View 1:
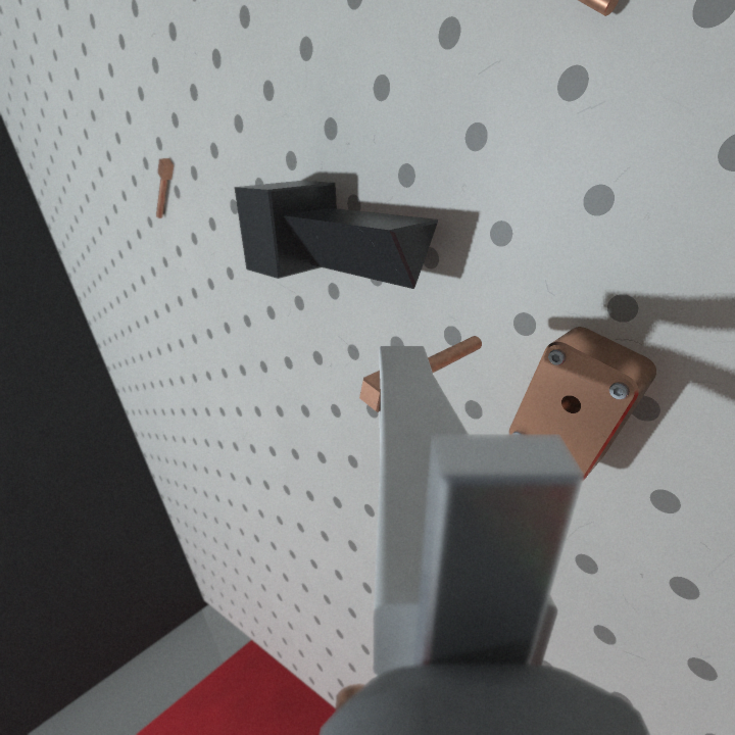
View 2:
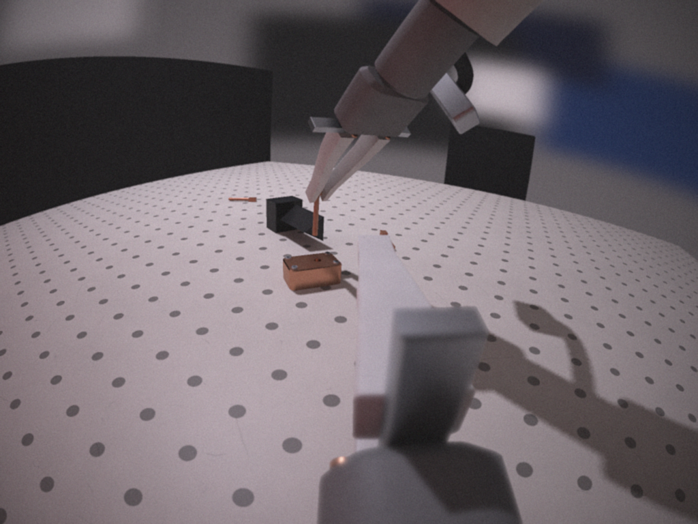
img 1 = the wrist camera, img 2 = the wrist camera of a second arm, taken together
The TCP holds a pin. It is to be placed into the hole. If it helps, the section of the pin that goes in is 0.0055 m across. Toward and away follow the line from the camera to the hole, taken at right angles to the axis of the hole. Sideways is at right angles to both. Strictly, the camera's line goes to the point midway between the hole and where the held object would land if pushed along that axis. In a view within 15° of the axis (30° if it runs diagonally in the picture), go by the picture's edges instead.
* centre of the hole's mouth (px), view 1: (571, 404)
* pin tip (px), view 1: (476, 342)
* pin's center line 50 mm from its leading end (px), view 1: (387, 386)
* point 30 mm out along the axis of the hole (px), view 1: (531, 439)
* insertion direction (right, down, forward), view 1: [0.70, -0.33, 0.63]
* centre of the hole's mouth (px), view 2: (317, 260)
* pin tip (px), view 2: (314, 235)
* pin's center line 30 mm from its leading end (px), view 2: (316, 207)
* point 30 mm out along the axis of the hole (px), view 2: (318, 230)
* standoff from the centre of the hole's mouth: 11.9 mm
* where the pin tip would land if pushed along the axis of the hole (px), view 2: (314, 245)
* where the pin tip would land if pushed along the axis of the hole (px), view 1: (492, 333)

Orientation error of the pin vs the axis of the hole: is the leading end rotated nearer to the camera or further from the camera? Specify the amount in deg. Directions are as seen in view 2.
nearer, 1°

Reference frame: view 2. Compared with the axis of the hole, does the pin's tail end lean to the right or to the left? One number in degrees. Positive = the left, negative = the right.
-1

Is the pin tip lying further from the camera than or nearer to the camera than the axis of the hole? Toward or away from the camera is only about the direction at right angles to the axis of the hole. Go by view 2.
further

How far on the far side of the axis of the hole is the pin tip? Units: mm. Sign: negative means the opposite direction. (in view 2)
39.0

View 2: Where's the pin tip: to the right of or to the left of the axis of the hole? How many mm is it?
left, 3.2 mm

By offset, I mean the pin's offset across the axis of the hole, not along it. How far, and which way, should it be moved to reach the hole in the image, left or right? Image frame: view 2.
3.2 mm right

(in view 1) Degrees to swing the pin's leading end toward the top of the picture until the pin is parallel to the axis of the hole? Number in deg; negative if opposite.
1
